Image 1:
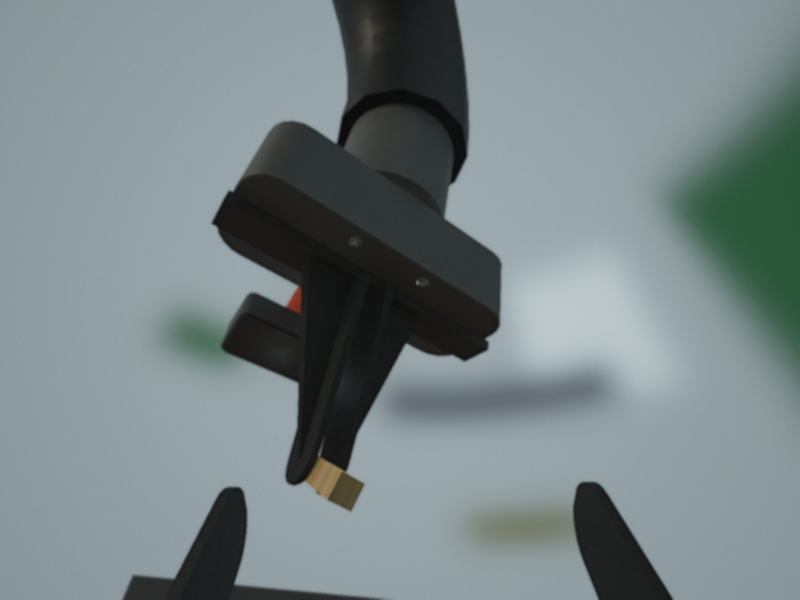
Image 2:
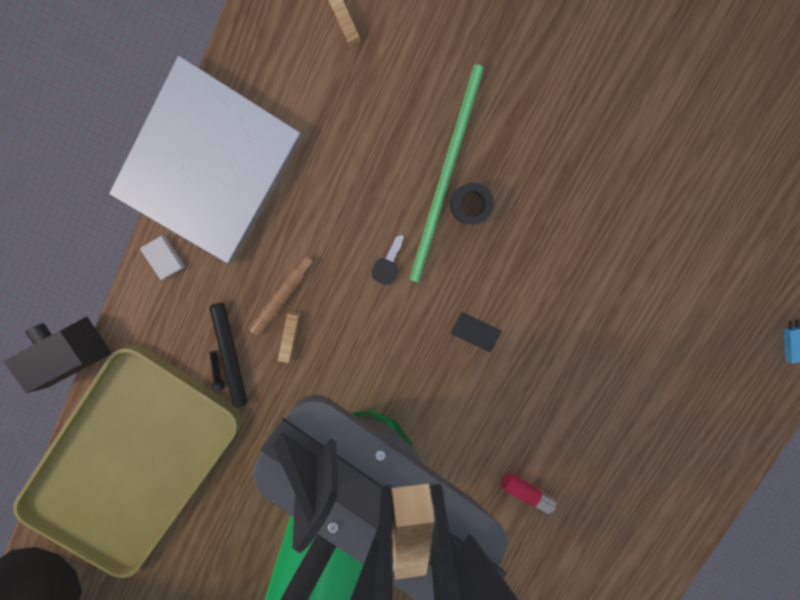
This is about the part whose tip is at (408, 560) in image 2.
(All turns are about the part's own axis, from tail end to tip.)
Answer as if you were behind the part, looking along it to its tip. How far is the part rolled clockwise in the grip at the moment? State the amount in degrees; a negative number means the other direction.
-6.7

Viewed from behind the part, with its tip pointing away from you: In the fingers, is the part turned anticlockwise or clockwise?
Anticlockwise

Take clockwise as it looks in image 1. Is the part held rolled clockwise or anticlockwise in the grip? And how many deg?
Clockwise, 6.7 deg

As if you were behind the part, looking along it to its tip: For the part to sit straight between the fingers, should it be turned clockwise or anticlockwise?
Clockwise
